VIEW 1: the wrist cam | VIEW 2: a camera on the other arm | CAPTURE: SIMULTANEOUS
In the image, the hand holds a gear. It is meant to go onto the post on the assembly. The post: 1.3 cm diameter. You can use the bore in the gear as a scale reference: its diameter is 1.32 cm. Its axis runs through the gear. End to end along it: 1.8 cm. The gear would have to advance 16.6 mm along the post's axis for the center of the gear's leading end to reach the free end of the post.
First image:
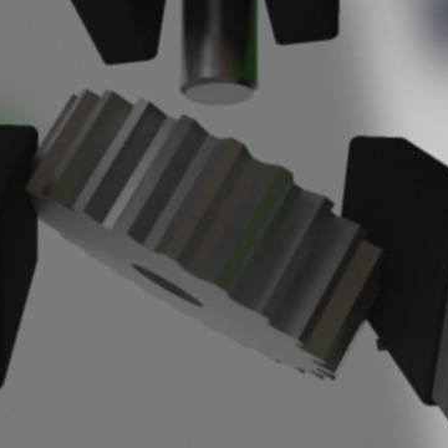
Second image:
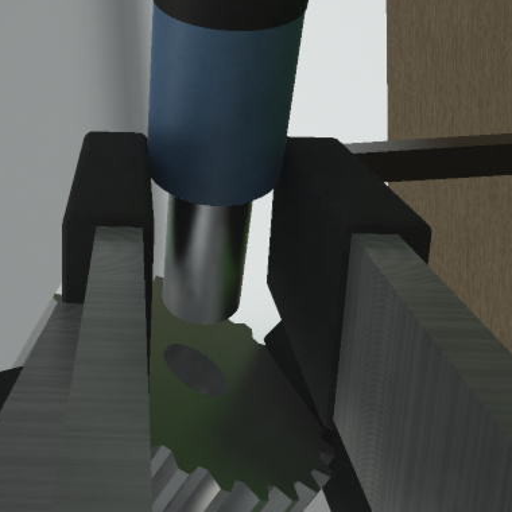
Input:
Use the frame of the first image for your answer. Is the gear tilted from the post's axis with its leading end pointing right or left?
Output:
Right

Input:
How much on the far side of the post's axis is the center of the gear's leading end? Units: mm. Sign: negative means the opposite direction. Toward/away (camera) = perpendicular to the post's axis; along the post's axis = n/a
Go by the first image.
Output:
0
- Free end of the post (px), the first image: [219, 94]
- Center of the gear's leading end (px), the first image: [221, 192]
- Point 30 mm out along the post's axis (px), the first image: [218, 274]
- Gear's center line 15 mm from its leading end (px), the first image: [175, 272]
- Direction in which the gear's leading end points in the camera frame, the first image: [0.51, -0.84, 0.16]
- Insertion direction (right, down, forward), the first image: [0.03, -0.98, 0.20]
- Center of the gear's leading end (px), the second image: [196, 369]
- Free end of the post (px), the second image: [200, 301]
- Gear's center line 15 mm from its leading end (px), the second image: [155, 428]
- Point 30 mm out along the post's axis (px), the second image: [189, 420]
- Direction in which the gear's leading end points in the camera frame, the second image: [0.47, -0.80, -0.36]
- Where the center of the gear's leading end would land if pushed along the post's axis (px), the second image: [202, 299]
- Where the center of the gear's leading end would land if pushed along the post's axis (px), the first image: [221, 95]

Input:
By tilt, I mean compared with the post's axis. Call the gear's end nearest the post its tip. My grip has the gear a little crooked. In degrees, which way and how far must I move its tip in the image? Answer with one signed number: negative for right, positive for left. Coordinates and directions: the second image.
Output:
25°

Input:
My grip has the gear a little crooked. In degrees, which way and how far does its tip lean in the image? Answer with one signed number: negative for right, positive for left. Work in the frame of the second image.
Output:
-25°
